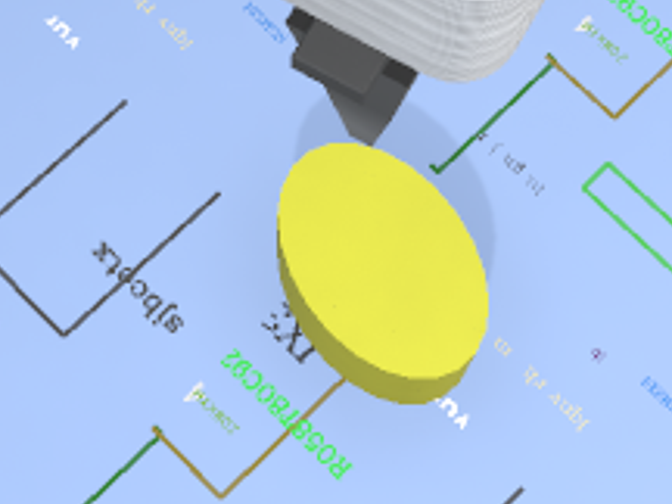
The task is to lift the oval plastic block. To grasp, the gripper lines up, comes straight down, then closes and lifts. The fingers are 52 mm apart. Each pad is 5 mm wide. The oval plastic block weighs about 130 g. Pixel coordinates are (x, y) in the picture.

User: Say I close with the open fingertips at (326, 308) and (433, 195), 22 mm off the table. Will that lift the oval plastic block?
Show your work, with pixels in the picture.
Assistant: Way in: a finger hits the oval plastic block at (319, 293).
Answer: No.
